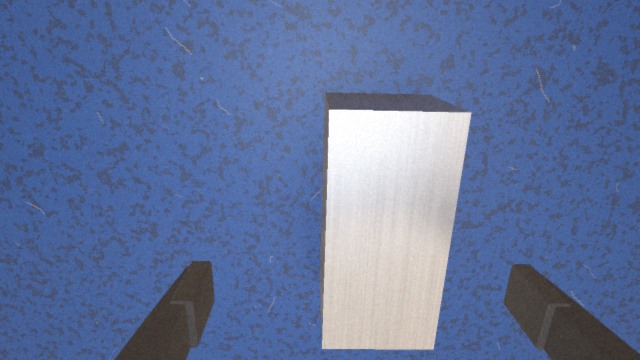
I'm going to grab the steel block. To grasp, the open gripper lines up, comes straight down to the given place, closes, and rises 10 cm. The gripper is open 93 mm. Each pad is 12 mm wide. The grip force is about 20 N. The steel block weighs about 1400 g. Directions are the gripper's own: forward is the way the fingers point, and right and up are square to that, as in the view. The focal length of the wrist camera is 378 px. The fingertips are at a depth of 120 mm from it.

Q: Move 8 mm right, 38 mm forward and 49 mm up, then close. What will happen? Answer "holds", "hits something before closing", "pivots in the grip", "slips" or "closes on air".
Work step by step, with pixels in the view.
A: Open fingertips: (252, 104) and (504, 110)
Their height above the table: 19 mm
Way in: clear.
The fingers overlap it by 24 mm from their tips.
Width at the pads: 43 mm
Once gripped, the pads press on it head-on.
Weight: about 1400 g
Center of mass: (377, 217), 44 mm horizontally from the middle of where it's gripped
That's more twist than the pads can resist.
Answer: pivots in the grip

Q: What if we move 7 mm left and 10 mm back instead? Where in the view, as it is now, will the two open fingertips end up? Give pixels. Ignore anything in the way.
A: (182, 301) and (500, 303)

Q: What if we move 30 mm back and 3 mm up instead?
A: (181, 346) and (569, 347)
